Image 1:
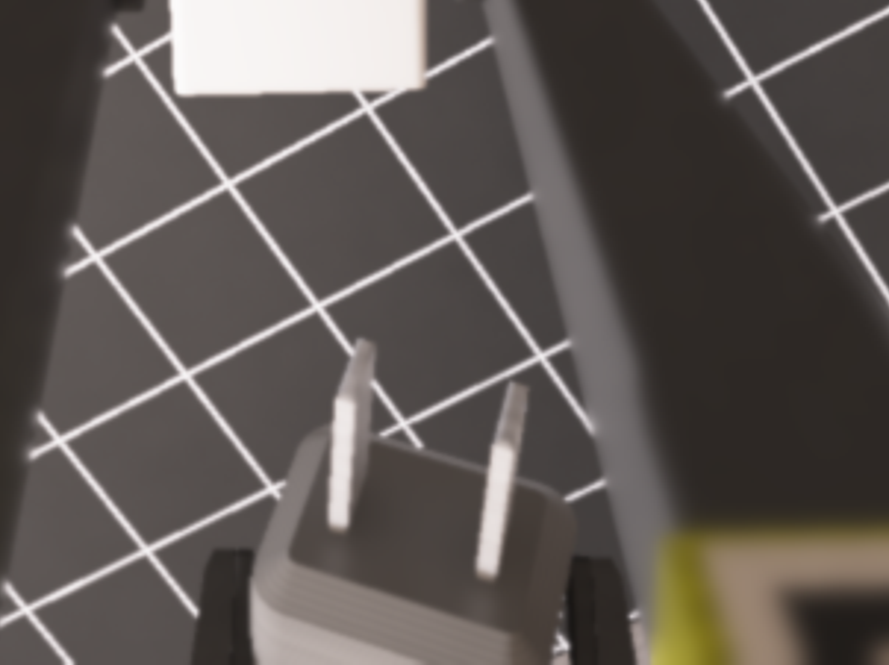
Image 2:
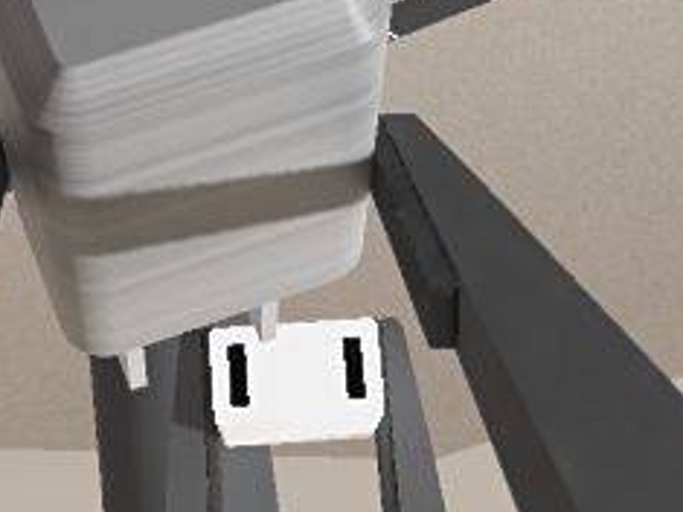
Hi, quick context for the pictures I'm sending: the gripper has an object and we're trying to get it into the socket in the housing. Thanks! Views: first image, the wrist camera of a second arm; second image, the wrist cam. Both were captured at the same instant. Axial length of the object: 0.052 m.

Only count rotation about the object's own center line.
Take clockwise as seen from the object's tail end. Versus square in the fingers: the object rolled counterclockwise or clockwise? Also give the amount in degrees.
18 degrees counterclockwise
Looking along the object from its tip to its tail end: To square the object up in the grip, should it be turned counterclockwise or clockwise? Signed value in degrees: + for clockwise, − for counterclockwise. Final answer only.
-18
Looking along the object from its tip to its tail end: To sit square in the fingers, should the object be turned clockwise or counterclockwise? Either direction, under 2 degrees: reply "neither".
Counterclockwise
